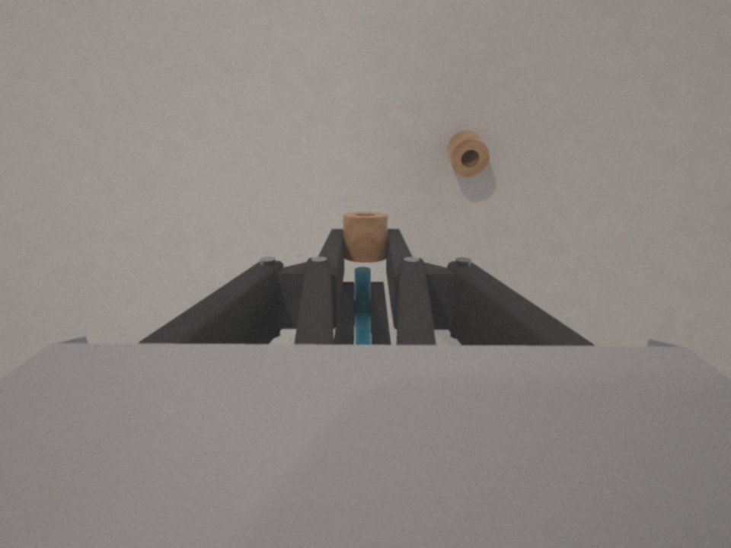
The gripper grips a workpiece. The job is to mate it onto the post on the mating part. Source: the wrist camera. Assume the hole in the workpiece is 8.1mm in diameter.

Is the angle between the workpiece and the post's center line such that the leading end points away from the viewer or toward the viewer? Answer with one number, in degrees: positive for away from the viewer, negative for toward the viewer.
-7
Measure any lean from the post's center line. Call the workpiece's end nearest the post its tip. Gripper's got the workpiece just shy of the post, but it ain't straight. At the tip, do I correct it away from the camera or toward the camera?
Away
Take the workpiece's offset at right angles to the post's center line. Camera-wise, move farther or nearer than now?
Farther
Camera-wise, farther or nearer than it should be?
Nearer
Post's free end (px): x=362, y=269
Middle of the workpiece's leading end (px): x=365, y=257
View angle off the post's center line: 69 deg
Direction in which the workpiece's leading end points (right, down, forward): [0.00, 0.97, 0.26]
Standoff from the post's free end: 7 mm
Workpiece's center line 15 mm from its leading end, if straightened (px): x=365, y=220
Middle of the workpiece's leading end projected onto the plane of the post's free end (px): x=365, y=273
